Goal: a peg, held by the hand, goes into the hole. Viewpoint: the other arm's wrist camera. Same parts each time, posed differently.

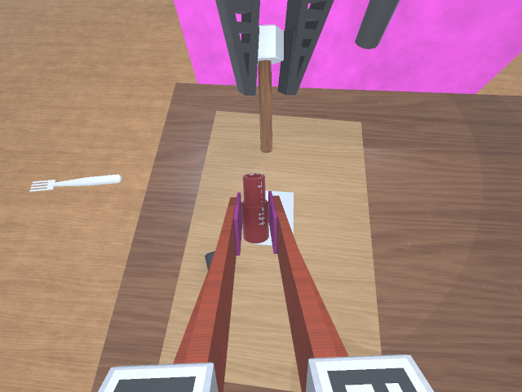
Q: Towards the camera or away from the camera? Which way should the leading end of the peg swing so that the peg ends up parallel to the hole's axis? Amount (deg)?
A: 0 degrees
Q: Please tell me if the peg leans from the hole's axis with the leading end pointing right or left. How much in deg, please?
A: 0 degrees
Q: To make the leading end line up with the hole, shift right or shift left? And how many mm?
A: 6.9 mm left
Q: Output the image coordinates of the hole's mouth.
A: (253, 175)

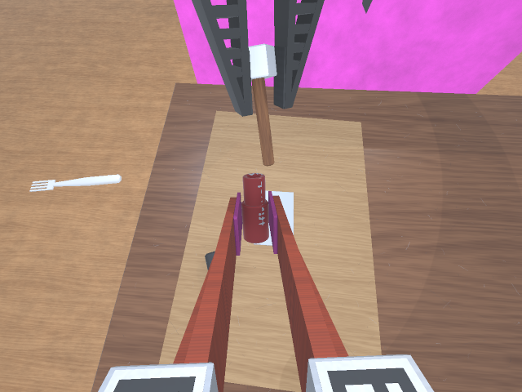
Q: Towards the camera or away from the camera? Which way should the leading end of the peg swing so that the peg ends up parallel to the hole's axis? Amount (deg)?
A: 3 degrees towards
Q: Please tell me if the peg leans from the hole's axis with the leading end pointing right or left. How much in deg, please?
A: 6 degrees right
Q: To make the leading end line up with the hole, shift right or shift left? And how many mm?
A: 8.0 mm left
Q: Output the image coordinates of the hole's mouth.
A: (253, 175)

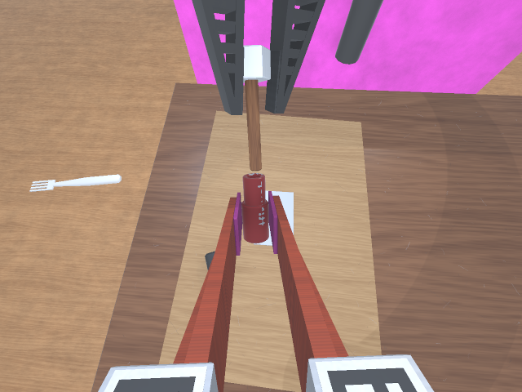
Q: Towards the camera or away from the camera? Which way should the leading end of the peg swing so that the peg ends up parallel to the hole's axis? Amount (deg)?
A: 1 degree away
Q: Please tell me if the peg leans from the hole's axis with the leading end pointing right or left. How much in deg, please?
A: 1 degree right
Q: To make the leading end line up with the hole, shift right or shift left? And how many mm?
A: 1.2 mm left
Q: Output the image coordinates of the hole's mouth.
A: (253, 175)

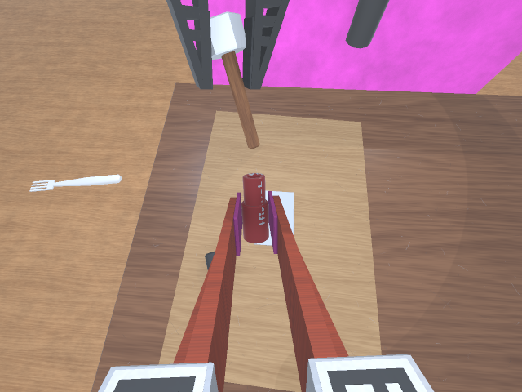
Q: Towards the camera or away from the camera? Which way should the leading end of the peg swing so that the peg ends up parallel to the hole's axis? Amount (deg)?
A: 6 degrees towards
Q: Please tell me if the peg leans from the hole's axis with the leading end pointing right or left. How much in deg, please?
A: 14 degrees right
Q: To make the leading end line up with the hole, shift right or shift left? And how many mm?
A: 0.8 mm left
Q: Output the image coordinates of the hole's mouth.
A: (253, 175)

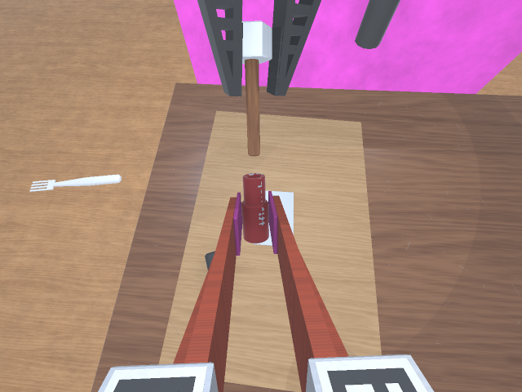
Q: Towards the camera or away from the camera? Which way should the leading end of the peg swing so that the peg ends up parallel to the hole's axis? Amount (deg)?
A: 0 degrees
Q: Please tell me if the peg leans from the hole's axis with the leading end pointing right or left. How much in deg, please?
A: 1 degree left
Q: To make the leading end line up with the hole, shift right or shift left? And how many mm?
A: 0.5 mm left
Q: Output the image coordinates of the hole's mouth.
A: (253, 175)

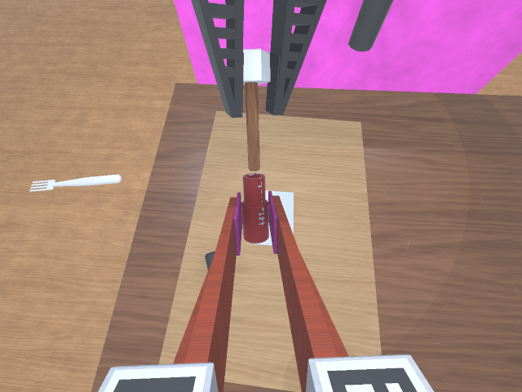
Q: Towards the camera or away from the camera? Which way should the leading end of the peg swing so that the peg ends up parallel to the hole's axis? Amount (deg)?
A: 0 degrees
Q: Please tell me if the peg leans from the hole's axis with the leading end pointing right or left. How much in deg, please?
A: 0 degrees
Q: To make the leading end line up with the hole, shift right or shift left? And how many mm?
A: 0.4 mm left
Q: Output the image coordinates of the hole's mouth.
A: (253, 175)

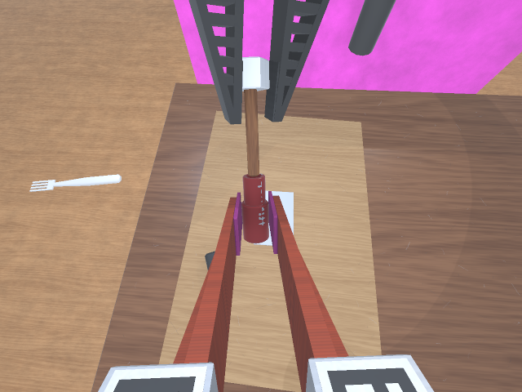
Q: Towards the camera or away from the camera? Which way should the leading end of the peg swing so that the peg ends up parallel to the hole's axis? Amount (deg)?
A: 0 degrees
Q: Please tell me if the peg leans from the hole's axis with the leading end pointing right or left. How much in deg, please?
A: 0 degrees
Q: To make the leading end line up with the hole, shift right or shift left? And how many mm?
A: 0.0 mm
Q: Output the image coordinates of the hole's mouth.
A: (253, 175)

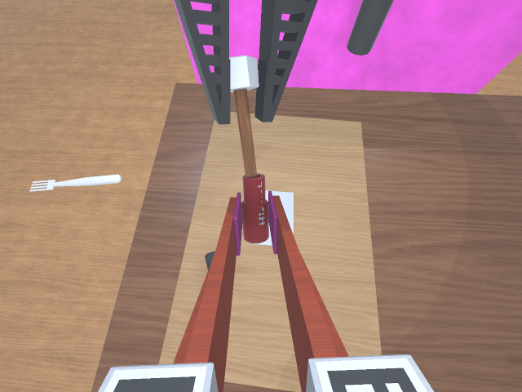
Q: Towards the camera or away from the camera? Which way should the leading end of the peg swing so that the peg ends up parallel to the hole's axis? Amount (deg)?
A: 0 degrees
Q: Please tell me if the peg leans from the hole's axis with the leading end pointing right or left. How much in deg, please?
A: 5 degrees right
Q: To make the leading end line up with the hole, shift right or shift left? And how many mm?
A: 1.3 mm right
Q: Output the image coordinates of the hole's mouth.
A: (253, 175)
